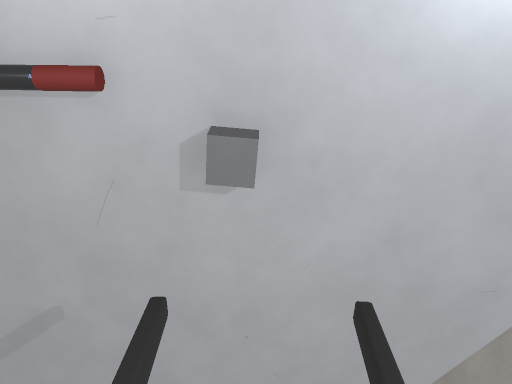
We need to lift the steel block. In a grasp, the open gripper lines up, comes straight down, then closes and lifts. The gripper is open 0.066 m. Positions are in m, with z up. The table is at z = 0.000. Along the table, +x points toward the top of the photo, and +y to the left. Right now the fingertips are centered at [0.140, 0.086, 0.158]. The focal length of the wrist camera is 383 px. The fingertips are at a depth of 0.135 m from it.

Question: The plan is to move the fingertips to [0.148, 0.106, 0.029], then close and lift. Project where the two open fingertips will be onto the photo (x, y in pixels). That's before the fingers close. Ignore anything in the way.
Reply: [181, 154] and [283, 155]

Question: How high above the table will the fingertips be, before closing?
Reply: 0.029 m

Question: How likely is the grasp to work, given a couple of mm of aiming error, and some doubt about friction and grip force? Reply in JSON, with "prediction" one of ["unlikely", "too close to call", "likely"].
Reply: {"prediction": "unlikely"}

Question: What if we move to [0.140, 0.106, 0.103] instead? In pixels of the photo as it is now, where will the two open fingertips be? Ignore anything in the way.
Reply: [152, 225] and [289, 227]

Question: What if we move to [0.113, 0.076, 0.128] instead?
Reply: [212, 305] and [357, 308]

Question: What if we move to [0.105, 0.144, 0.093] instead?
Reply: [95, 268] and [215, 271]

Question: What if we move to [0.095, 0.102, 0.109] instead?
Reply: [167, 304] and [295, 307]

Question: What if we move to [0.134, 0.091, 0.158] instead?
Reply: [155, 317] and [338, 321]
